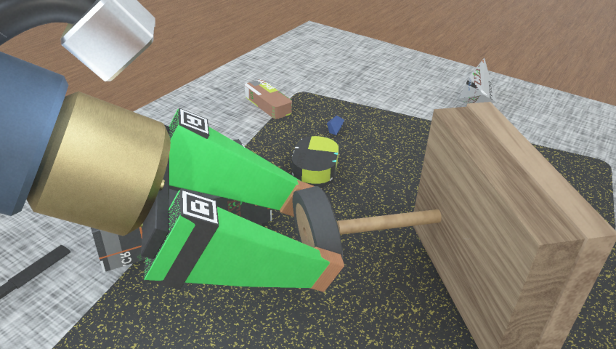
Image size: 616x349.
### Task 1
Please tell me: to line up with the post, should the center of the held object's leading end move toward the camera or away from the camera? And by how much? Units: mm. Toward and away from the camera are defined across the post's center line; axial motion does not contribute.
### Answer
Unclear from this view: probably between 2.0 mm away and 13.0 mm away. I'd look again from closer, or from another side.

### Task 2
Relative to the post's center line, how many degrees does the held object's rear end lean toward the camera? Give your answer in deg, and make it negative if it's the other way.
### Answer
+1

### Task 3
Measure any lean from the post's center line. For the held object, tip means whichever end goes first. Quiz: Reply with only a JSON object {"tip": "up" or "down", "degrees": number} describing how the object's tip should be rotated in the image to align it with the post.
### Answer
{"tip": "down", "degrees": 8}

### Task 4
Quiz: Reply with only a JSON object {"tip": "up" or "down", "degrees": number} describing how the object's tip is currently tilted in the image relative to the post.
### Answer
{"tip": "up", "degrees": 8}

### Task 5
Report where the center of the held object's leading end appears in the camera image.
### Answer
(327, 228)

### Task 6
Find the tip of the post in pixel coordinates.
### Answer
(338, 227)

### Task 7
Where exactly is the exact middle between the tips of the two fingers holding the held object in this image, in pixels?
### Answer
(319, 235)

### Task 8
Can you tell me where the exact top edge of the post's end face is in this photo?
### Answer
(337, 220)

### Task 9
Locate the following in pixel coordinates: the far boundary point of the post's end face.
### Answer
(336, 228)

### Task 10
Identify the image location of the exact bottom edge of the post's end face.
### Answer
(339, 234)

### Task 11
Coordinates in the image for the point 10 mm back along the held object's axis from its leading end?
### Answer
(310, 233)

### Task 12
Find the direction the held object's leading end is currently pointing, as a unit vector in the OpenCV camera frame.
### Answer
[0.95, -0.23, 0.21]

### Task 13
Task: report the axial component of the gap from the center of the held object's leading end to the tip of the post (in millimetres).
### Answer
6.7 mm

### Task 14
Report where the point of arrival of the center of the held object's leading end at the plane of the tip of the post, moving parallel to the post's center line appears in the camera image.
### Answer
(339, 227)

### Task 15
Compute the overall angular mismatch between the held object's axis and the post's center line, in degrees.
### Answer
8 degrees

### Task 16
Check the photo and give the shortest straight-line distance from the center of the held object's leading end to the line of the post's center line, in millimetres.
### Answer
3.6 mm
